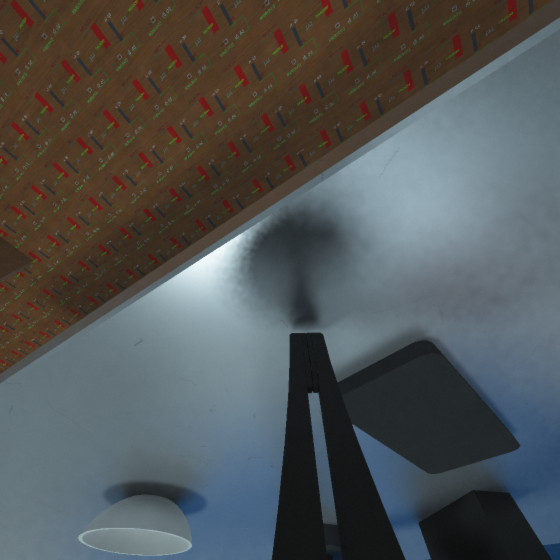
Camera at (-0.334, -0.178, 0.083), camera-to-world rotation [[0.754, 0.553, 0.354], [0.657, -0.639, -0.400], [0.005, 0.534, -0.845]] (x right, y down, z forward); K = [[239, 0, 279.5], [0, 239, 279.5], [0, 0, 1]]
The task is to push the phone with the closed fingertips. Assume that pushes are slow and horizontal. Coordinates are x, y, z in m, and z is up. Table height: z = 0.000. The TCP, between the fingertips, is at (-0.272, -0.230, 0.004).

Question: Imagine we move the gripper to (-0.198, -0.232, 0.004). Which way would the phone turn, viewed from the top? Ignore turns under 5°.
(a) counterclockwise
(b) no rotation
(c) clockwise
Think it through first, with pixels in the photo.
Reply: The push goes from (305, 335) to (396, 398).
In the photo, it goes mostly right.
The center of mass is at (429, 421).
The push's line passes through the center of mass.
Pushing right, through the center of mass, slides it with almost no turn.
Answer: b

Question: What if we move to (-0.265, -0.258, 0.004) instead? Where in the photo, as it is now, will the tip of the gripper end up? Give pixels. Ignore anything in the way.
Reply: (278, 370)

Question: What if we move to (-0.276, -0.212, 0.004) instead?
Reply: (328, 307)

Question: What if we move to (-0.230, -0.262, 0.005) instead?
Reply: (320, 400)

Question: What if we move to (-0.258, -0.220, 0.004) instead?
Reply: (343, 337)

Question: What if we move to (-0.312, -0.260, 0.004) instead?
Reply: (196, 329)

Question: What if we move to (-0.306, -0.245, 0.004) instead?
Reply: (226, 317)
